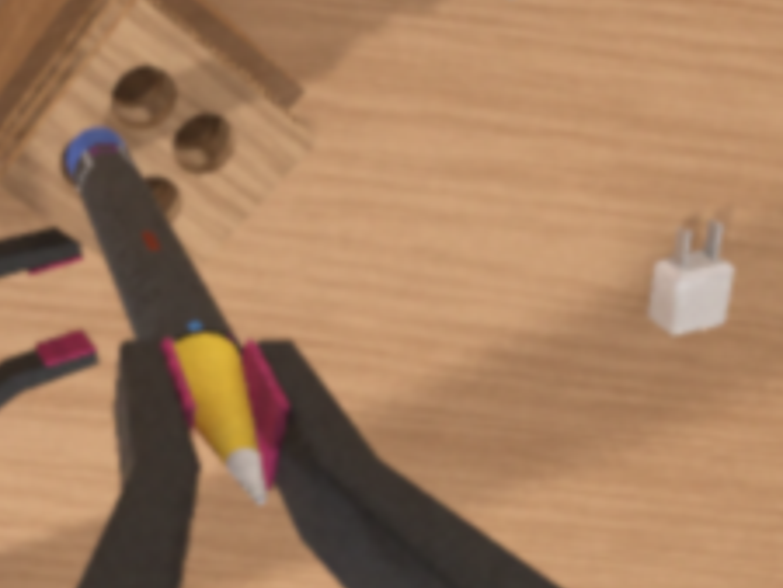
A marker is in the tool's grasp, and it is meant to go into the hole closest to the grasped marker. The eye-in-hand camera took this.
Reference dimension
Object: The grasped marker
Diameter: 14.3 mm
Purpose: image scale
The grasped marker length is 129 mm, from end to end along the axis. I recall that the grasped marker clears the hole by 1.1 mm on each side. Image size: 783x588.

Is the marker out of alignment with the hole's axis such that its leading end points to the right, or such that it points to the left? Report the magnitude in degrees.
Left, 3 deg
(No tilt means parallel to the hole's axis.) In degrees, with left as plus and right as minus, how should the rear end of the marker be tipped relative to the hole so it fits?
+3°
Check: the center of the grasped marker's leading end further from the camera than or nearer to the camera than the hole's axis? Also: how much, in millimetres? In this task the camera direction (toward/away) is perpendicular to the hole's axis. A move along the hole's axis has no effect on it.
Nearer, 5.8 mm
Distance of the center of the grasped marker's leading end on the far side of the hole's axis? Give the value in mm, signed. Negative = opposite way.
-5.8
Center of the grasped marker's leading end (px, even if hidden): (95, 154)
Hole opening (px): (91, 162)
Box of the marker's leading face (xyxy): [70, 129, 120, 178]
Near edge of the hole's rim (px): (83, 133)
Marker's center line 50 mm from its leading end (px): (134, 236)
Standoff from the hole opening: 10.5 mm
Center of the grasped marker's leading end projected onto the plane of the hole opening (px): (91, 140)
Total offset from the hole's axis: 6.0 mm
